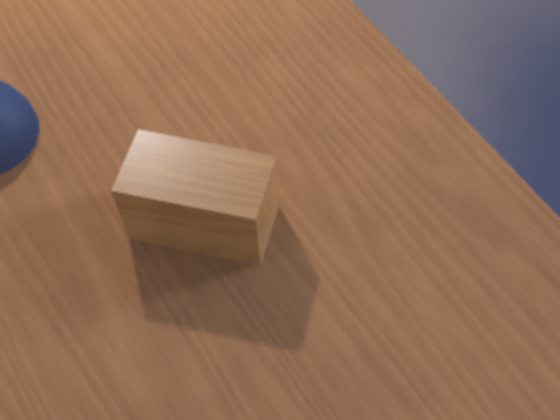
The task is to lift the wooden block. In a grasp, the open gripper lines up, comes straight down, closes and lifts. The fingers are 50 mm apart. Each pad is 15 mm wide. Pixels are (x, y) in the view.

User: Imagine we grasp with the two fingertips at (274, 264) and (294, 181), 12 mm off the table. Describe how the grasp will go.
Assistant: It's held firmly, and lifts cleanly.
